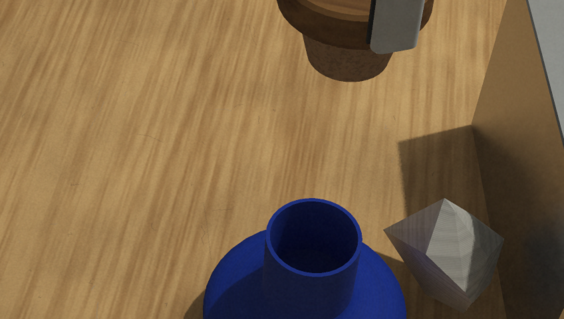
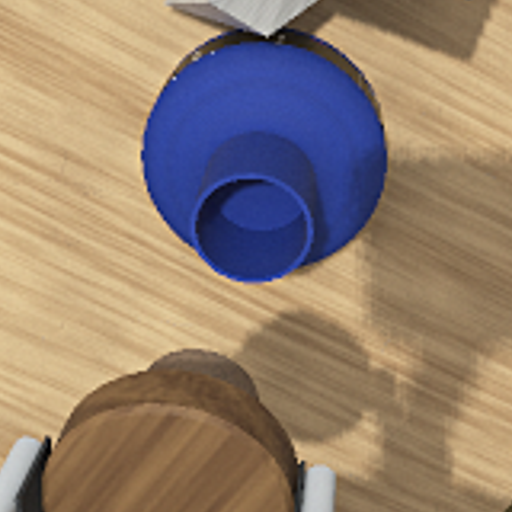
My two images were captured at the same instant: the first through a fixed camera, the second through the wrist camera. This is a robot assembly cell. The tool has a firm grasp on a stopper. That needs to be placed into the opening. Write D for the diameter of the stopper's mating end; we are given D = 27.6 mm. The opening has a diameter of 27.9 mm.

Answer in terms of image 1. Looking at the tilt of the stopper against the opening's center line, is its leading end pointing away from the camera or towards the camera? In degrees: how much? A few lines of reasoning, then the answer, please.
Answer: Leading end at x=347, y=54
10 mm back along its center line: x=351, y=24
If it were straight, that would be at x=351, y=25
The difference has a component of 1.0 px away from the camera
At about 2.64 px/mm, that's 1.0 / 2.64 = 0.4 mm
Its rear end leans asin(0.4 / 10) = 2° that way, so its leading end points towards the camera
Answer: Towards, 2°

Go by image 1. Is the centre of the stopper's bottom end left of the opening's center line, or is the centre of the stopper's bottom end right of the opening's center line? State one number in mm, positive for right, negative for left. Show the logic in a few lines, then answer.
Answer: Leading end at x=347, y=54, opening at x=314, y=236
Gap along the axis ≈ 75.1 mm
Pushed straight in, it lands at x=324, y=225
Its miss has a component of 8.5 px right
Scale that way ≈ 3.17 px/mm
Offset = 8.5 / 3.17 = 2.7 mm
Answer: 2.7

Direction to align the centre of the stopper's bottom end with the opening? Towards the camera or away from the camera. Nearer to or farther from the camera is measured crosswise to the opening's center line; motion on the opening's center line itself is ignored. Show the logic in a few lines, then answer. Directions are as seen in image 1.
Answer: Image 1: leading end at x=347, y=54, opening at x=314, y=236
Image 2: leading end at x=198, y=400, opening at x=251, y=229
Let g be the gap along the axis, d the offset away from image 1's camera, and s the offset to the right in image 1
s ≈ 2.7 mm
In image 1 it looks 48.1 mm out along the axis: 0.59 g + 0.81 d - 0.01 s = 48.1
In image 2 it looks -3.6 mm across the axis (right is positive): -0.96 d + 0.29 s = -3.6
Solving: g = 75.3 mm, d = 4.6 mm
Answer: Towards

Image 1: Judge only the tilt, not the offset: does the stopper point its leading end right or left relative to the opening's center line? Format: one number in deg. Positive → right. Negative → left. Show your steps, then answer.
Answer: Leading end at x=347, y=54
10 mm back along its center line: x=351, y=24
If it were straight, that would be at x=351, y=25
The difference has a component of 0.7 px left
At about 3.96 px/mm, that's 0.7 / 3.96 = 0.2 mm
Its rear end leans asin(0.2 / 10) = 1° that way, so its leading end points right
Answer: 1

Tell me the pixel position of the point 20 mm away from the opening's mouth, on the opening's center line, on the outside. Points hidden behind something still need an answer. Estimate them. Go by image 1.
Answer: x=319, y=196

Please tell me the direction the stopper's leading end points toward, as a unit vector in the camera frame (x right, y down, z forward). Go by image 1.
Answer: [-0.04, 0.68, 0.74]

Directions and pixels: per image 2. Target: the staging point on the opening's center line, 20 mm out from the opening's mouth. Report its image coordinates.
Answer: x=244, y=269

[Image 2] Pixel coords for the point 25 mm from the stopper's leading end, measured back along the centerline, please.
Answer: x=170, y=500

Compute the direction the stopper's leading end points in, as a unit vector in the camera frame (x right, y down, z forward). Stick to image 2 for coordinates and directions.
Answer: [0.06, -0.40, 0.92]

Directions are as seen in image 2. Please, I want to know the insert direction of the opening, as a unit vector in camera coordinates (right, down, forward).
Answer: [0.02, -0.40, 0.92]

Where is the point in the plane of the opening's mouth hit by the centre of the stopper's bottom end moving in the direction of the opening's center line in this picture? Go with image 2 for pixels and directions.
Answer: x=239, y=213
